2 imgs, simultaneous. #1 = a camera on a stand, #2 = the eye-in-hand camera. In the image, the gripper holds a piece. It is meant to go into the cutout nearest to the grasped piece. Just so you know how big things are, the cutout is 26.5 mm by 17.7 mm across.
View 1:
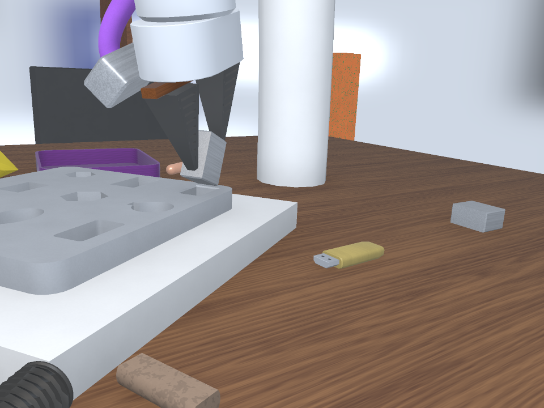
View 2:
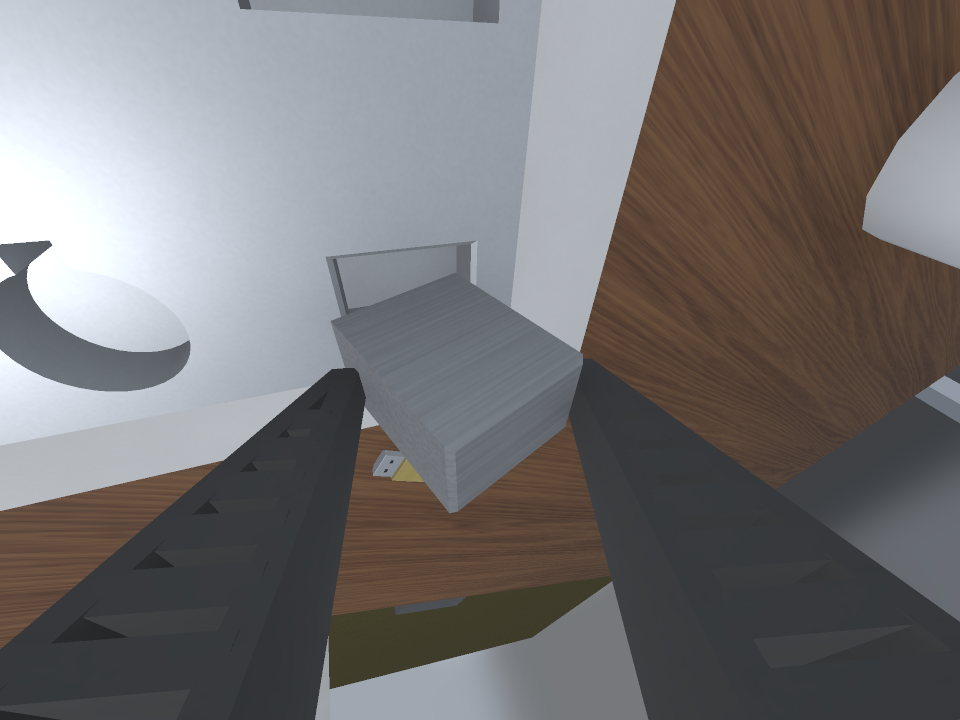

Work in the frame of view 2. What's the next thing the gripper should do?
Swing the piece's tail end 21° left and 4° closer to the camera, pivoting on its leading end. Move the piece 3.8 mm right and 2.6 mm closer to the camera. Then slide it straight in.
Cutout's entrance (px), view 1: (197, 190)
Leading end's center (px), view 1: (199, 181)
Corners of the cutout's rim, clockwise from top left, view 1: (176, 192), (196, 185), (218, 188), (199, 195)
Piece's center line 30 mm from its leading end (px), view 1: (207, 139)
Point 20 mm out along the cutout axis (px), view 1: (197, 161)
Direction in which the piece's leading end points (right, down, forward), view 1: [-0.18, 0.98, -0.10]
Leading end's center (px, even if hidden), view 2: (401, 329)
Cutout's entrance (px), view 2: (410, 294)
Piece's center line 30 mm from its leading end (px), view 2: (507, 424)
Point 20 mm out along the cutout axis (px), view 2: (432, 354)
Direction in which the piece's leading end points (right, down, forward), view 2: [-0.65, -0.52, 0.56]
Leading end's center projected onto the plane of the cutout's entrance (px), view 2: (396, 309)
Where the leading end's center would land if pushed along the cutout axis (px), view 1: (199, 191)
